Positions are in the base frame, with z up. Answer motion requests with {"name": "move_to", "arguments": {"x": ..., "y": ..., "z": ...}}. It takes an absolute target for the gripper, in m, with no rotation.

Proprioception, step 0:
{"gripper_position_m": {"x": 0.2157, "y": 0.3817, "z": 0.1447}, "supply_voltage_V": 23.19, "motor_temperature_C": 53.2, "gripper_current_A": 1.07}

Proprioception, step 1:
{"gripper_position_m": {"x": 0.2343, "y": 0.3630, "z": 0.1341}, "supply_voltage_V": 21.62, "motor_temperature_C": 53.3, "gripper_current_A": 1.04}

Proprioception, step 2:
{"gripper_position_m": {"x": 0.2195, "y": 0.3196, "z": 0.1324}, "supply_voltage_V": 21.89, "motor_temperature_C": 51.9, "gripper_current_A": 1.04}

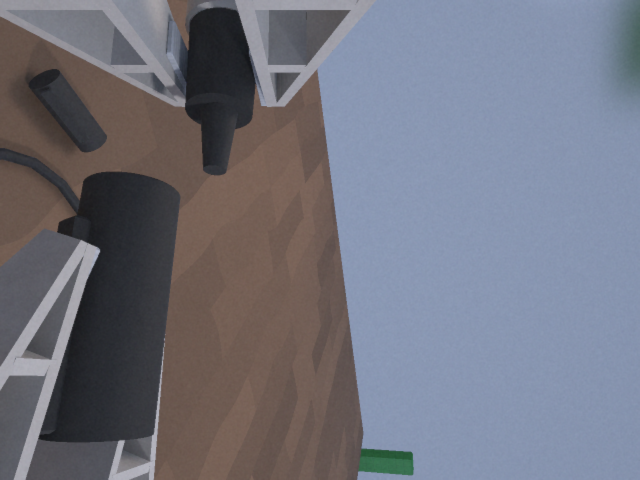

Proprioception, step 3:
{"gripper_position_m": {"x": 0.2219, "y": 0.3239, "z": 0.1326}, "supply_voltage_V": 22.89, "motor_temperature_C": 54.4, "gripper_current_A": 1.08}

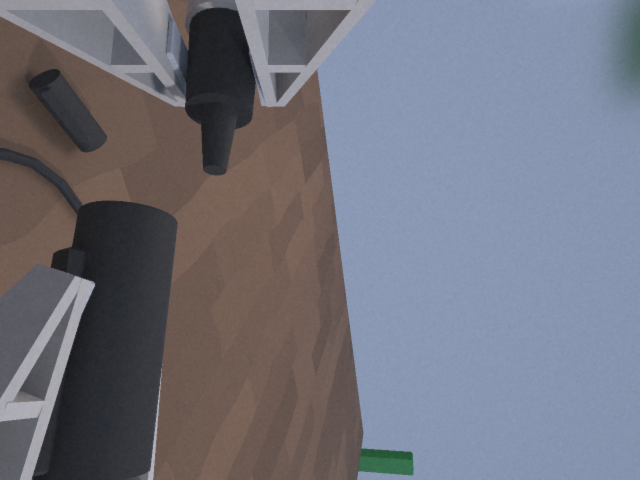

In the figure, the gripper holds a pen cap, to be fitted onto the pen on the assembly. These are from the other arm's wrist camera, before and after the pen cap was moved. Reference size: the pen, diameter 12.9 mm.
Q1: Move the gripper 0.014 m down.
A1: {"name": "move_to", "arguments": {"x": 0.2219, "y": 0.3239, "z": 0.1186}}
